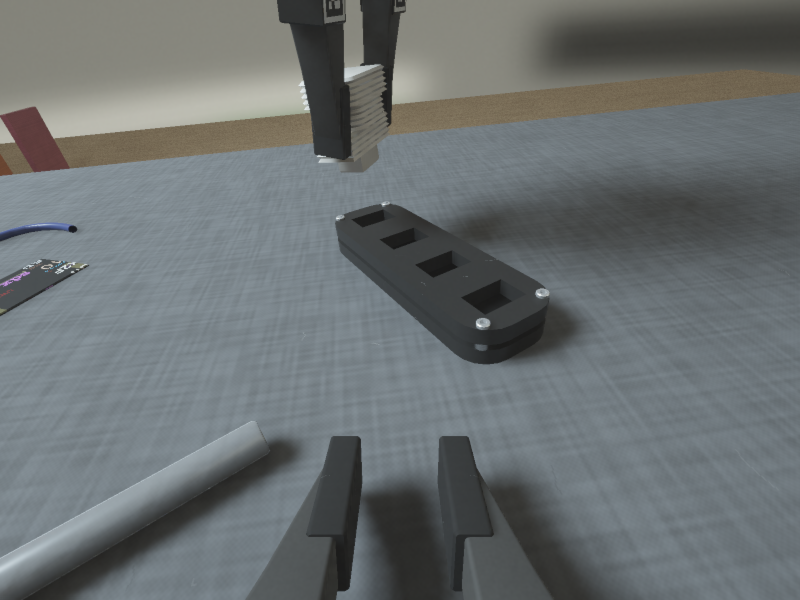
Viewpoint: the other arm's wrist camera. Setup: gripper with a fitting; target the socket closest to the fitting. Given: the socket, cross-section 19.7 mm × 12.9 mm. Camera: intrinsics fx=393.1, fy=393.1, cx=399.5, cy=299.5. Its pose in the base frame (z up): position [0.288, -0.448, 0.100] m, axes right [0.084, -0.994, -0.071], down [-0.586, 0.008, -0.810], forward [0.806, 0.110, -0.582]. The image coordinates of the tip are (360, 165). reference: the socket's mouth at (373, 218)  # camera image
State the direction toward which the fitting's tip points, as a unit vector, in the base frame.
[0.02, -0.06, -1.00]
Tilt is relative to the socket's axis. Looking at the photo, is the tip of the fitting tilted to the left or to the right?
To the right.
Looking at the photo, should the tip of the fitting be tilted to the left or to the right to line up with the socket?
To the left.
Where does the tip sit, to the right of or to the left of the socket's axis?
Left
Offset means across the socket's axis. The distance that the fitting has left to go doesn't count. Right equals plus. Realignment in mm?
3.4 mm
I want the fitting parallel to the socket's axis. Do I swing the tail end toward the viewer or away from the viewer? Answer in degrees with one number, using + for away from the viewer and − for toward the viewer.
0.3
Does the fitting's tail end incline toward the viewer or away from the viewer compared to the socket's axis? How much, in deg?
0.3 degrees toward
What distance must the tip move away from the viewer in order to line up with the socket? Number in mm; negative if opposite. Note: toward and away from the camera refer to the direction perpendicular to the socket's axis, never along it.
-6.4
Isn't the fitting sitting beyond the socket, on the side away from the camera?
Yes
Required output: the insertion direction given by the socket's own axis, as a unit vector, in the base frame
[0.00, 0.00, -1.00]
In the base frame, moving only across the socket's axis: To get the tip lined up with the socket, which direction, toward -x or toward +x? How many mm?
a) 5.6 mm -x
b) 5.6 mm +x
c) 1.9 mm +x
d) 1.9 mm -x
a
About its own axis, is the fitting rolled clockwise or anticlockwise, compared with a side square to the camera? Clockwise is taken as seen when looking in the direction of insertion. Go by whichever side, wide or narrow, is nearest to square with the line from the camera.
Clockwise
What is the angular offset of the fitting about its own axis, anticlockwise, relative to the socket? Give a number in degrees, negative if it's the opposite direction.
37.0
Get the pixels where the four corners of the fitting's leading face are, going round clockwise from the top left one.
(341, 172), (357, 159), (378, 159), (363, 172)
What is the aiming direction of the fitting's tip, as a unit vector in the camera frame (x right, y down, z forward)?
[0.13, 0.80, 0.59]
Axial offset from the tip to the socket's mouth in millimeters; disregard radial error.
25.6 mm
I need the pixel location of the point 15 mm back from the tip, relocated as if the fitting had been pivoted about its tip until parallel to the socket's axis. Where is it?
(356, 134)
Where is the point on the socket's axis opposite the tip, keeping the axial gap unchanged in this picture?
(367, 169)
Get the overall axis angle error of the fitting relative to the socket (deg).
3.4
